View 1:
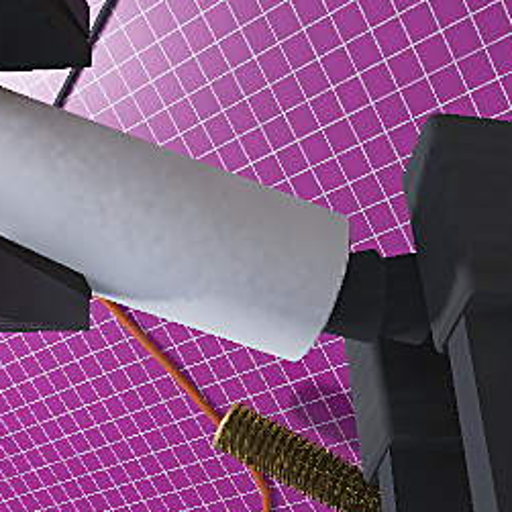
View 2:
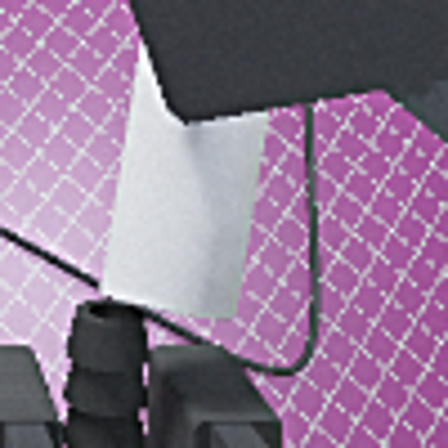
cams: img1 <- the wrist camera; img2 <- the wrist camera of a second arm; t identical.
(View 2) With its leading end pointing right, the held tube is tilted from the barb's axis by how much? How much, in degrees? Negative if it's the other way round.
-6

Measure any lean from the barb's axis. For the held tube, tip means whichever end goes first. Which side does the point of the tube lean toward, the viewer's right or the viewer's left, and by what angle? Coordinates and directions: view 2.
The viewer's left, 6°

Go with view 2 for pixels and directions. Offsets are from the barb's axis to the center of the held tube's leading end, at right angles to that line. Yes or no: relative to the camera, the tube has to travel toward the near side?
No

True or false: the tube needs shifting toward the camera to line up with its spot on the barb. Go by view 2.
False

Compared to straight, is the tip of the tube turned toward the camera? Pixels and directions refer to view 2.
Yes
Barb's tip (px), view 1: [322, 294]
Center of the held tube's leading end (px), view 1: [319, 289]
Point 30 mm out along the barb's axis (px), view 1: [24, 284]
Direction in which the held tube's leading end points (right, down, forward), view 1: [0.93, 0.29, 0.24]
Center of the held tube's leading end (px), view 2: [166, 305]
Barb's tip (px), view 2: [109, 311]
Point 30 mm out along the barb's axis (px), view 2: [122, 53]
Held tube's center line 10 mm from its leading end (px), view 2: [181, 216]
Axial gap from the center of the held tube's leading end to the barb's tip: 2.4 mm
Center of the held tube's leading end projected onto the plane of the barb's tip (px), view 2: [165, 326]
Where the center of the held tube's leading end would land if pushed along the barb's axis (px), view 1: [343, 290]
